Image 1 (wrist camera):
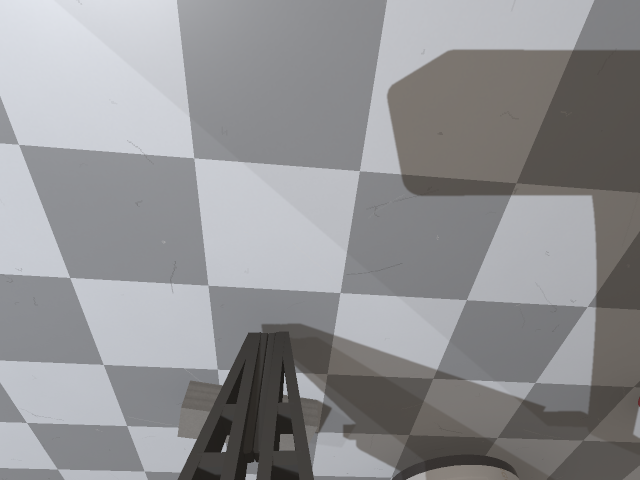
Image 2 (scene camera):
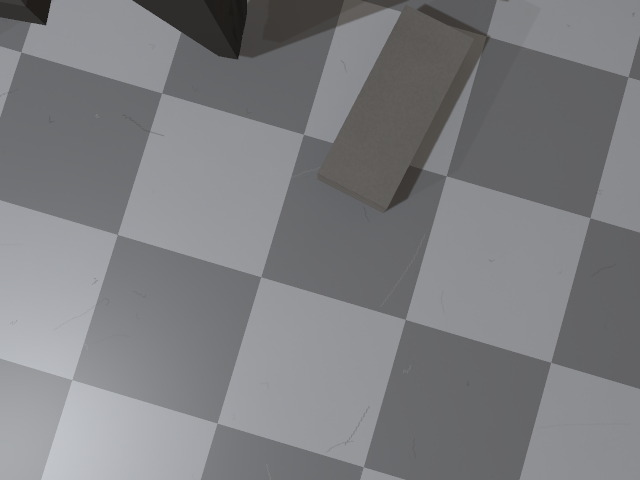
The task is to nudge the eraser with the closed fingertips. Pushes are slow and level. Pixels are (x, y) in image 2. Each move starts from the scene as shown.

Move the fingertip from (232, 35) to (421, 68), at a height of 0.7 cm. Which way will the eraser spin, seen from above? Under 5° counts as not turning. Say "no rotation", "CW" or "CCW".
CW

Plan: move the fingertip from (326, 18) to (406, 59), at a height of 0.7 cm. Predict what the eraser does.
It slides, and turns clockwise by about 20° (seen from above).
